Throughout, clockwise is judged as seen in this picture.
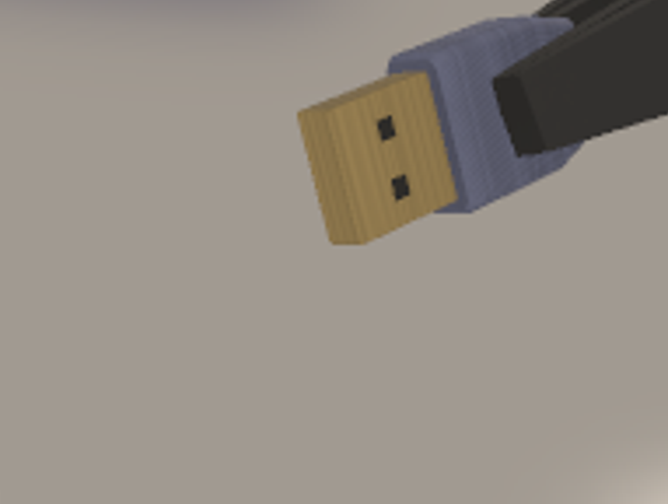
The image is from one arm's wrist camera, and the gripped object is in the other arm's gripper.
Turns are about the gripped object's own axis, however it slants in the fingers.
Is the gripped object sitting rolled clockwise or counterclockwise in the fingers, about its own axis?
Clockwise
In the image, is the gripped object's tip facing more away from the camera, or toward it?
Toward
